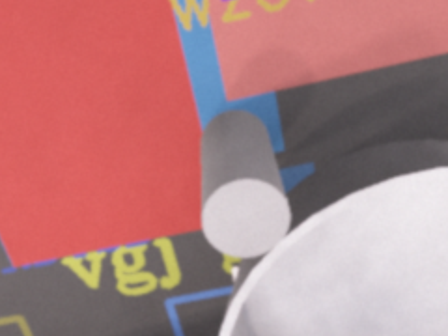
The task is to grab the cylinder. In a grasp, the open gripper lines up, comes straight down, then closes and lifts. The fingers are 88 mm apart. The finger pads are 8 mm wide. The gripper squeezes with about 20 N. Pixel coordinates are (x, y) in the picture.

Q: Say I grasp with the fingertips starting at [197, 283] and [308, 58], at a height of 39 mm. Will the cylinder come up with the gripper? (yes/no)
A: yes
